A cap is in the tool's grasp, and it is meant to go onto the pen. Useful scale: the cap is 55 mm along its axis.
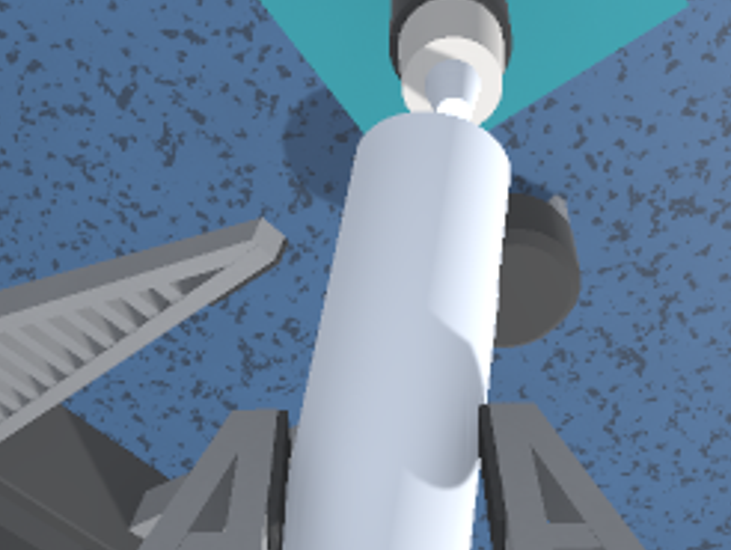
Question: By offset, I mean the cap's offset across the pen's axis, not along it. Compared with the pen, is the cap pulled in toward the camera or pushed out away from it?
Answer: Pulled in
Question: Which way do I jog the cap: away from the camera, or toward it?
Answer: away
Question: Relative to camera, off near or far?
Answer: Near
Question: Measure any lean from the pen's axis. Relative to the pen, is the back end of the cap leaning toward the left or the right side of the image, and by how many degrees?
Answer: Toward the left side, 8 degrees
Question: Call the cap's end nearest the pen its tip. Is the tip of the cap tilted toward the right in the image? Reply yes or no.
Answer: yes
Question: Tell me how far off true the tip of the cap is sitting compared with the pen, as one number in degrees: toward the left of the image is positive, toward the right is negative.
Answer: -8°
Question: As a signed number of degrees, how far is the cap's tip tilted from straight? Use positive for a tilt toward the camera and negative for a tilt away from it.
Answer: +18°
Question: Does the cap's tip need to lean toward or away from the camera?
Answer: It needs to lean away from the camera.
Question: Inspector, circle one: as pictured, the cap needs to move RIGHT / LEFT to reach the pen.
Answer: Right
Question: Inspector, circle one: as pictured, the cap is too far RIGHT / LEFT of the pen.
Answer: Left
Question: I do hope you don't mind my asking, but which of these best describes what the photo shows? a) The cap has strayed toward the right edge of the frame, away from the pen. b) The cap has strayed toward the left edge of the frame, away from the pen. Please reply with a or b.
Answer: b
